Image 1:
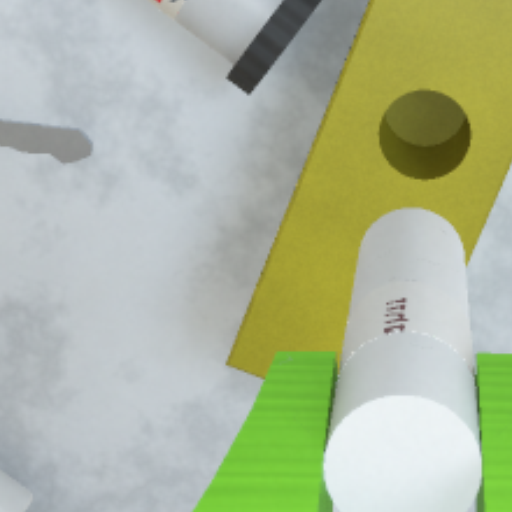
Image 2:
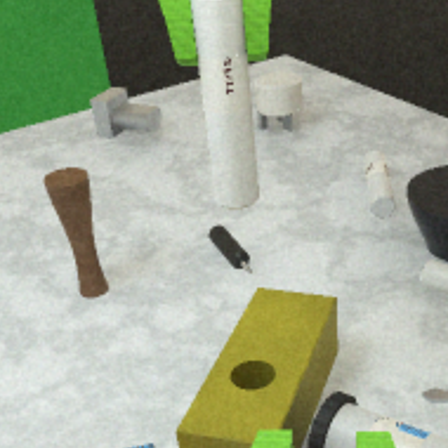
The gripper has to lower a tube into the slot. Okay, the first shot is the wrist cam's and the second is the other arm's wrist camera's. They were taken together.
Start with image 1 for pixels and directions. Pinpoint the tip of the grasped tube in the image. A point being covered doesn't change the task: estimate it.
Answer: [411, 256]

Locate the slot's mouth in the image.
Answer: [424, 135]

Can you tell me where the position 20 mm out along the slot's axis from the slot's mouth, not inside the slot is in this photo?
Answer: [424, 157]

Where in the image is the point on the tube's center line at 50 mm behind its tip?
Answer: [406, 388]

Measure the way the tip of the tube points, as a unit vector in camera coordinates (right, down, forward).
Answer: [0.01, -0.25, 0.97]

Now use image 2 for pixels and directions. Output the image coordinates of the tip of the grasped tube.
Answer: [238, 199]

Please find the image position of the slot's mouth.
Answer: [252, 374]

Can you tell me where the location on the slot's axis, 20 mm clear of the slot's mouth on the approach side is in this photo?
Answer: [248, 337]

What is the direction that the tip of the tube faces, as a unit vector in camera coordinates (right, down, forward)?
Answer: [0.03, 0.79, 0.61]

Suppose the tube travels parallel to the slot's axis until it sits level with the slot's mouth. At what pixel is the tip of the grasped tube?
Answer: [256, 374]

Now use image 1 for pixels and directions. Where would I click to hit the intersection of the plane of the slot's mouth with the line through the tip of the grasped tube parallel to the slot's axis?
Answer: [416, 136]

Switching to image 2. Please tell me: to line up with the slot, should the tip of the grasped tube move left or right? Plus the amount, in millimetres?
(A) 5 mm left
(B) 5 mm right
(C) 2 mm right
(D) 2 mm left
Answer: D

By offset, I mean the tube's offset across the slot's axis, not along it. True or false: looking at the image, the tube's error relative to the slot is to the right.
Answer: True
